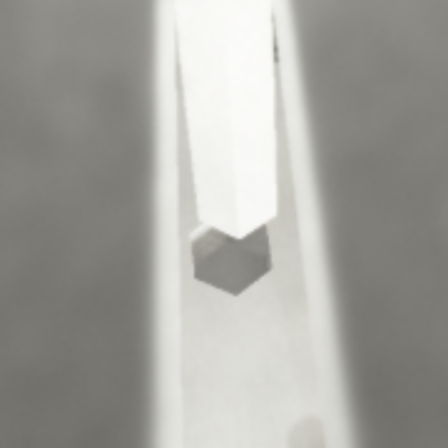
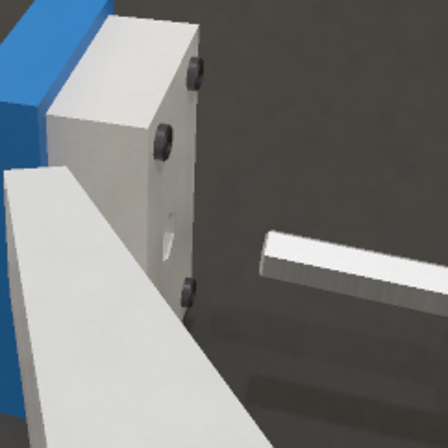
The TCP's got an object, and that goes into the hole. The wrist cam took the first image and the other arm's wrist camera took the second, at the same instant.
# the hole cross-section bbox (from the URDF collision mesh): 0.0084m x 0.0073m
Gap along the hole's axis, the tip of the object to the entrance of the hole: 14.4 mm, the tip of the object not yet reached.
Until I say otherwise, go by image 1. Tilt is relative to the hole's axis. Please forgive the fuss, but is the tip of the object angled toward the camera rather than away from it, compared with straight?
Yes
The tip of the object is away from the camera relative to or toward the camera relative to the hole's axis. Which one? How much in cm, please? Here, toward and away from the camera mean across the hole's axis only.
Toward, 0.1 cm
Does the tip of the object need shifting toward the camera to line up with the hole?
No
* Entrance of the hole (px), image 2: (168, 236)
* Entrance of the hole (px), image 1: (231, 251)
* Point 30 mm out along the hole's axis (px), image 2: (374, 272)
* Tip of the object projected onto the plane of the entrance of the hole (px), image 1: (239, 257)
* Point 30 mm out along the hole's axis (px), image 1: (222, 114)
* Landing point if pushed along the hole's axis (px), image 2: (167, 235)
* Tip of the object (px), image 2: (263, 252)
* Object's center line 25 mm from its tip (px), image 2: (443, 290)
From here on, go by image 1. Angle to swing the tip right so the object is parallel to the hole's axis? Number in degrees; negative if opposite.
-1
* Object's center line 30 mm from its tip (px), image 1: (223, 15)
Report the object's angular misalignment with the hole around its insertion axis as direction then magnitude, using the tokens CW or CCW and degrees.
CW 3
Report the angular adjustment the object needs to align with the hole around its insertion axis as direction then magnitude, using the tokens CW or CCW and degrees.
CCW 3
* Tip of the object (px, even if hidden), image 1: (236, 198)
